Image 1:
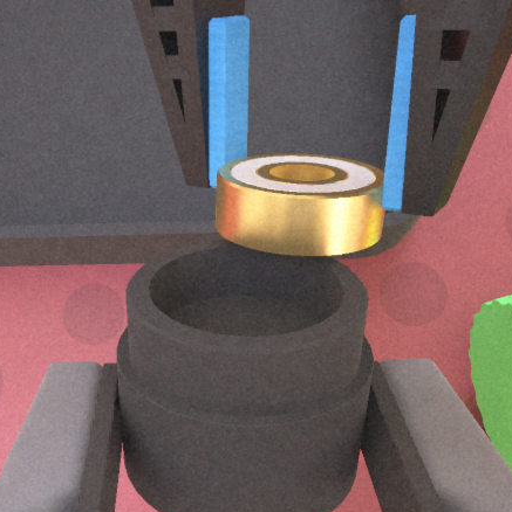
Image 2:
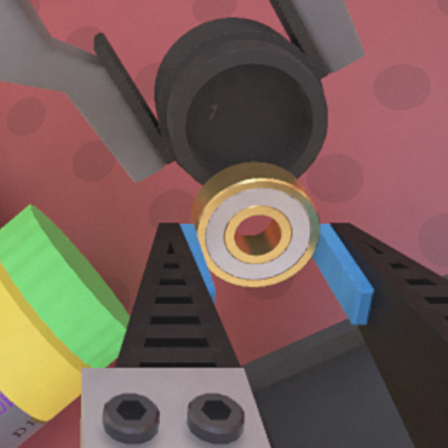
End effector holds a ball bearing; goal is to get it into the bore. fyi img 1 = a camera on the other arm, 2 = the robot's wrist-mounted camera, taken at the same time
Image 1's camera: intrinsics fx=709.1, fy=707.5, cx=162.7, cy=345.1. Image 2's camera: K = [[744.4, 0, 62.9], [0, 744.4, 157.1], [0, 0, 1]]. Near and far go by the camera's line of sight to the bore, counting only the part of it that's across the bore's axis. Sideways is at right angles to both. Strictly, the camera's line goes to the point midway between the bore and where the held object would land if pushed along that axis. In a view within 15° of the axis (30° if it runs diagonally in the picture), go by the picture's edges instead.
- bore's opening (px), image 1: (245, 286)
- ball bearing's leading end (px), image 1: (296, 226)
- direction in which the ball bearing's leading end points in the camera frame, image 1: [0.00, 0.88, 0.47]
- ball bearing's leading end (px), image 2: (250, 216)
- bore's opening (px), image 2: (248, 125)
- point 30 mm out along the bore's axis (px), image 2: (288, 190)
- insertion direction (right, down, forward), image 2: [0.06, -0.33, 0.94]
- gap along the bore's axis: 1 mm
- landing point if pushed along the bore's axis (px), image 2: (249, 214)
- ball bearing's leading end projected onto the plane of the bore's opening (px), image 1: (296, 233)
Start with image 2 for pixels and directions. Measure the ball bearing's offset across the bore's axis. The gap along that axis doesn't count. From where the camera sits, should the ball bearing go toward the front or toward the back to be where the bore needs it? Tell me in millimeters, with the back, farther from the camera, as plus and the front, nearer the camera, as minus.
-15 mm
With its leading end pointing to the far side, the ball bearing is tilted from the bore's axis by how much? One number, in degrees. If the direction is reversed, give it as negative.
-4
